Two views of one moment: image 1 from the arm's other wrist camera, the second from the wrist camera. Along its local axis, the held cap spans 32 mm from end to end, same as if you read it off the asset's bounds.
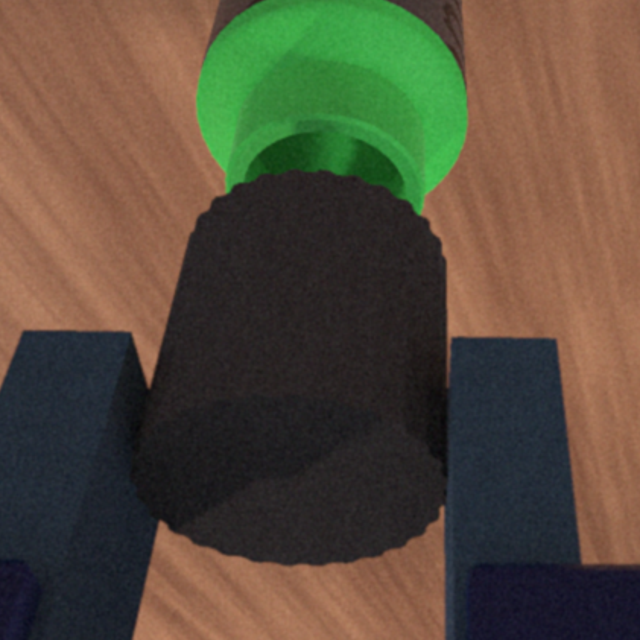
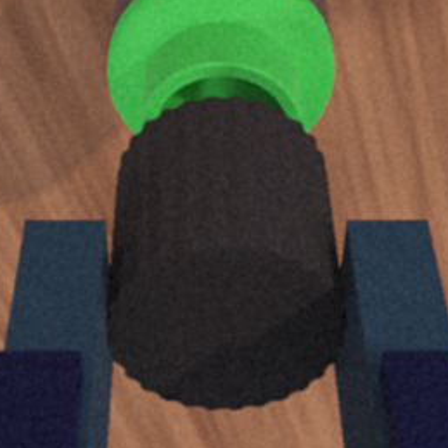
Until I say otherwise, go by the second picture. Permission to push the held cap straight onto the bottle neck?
Yes. It's lined up and straight, so guide it straight on.
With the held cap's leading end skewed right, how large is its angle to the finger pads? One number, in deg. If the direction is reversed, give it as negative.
0.0
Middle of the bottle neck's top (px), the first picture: [325, 196]
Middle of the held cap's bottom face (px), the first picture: [318, 268]
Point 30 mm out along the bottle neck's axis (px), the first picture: [307, 373]
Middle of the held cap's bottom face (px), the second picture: [221, 182]
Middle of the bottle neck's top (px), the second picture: [221, 133]
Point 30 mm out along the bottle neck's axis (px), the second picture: [222, 258]
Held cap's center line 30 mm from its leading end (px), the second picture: [225, 324]
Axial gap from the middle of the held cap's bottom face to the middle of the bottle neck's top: 13.2 mm
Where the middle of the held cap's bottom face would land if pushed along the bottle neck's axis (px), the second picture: [221, 131]
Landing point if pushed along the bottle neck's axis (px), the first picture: [325, 198]
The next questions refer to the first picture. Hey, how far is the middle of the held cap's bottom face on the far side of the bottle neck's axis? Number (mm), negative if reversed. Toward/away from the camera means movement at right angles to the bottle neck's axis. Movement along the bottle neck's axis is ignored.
+0.4
